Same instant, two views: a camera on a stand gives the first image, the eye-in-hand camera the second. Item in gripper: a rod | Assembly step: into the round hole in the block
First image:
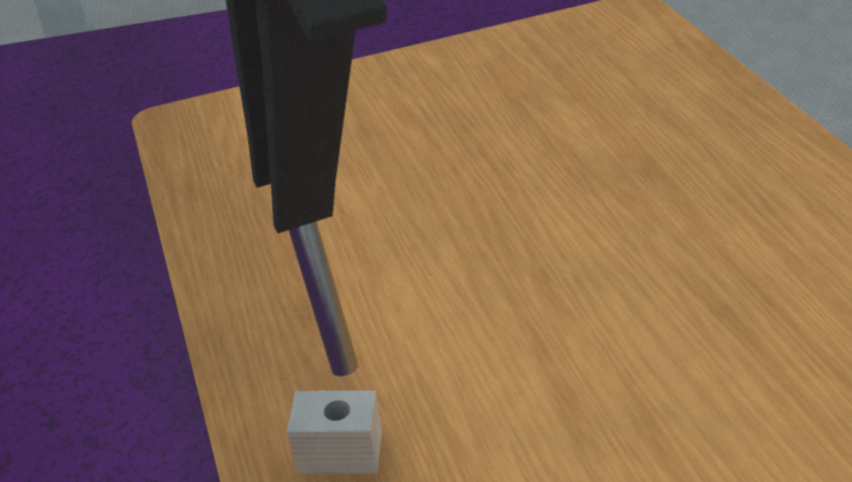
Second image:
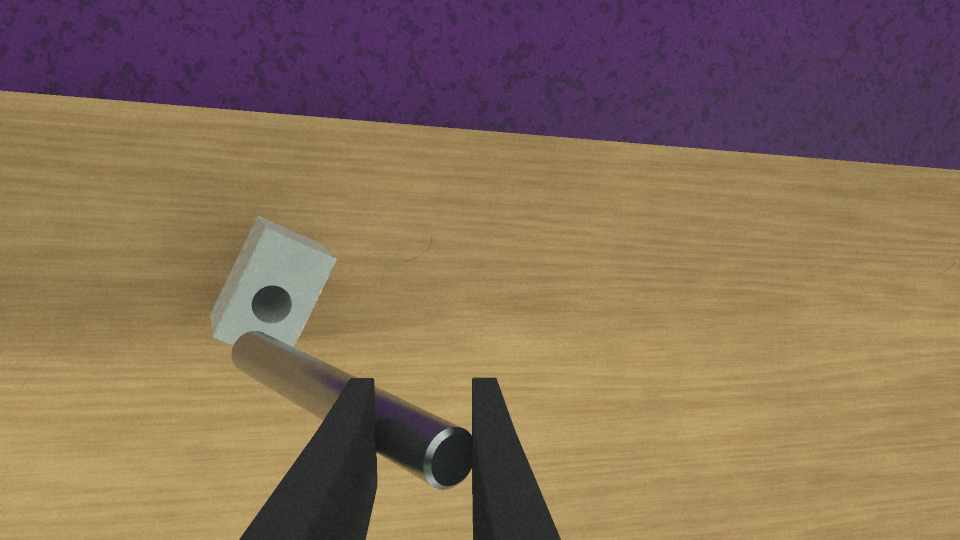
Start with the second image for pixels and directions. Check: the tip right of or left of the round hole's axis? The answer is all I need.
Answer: Left
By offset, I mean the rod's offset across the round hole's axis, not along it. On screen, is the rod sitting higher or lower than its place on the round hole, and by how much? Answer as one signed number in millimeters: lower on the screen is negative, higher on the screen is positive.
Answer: -5 mm
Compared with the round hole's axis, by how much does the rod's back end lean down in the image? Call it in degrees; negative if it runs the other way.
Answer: -1
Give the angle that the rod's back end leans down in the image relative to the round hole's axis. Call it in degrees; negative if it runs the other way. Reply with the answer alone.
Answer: -1
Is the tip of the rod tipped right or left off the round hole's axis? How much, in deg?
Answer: Left, 18°
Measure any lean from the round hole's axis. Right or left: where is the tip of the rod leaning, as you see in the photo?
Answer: left
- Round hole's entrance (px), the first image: (336, 410)
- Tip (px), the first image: (345, 370)
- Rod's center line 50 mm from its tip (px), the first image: (311, 256)
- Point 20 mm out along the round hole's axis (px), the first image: (330, 377)
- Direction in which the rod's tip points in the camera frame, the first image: [0.22, 0.90, 0.38]
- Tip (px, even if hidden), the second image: (251, 351)
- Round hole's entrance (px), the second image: (271, 304)
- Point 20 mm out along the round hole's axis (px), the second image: (279, 321)
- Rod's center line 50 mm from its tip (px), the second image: (348, 403)
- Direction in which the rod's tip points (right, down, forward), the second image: [-0.61, -0.13, 0.78]
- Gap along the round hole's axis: 29 mm
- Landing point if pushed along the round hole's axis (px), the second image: (244, 322)
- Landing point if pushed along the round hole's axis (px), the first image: (354, 419)
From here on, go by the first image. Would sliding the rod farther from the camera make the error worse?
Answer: No
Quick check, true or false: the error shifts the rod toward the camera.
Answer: True
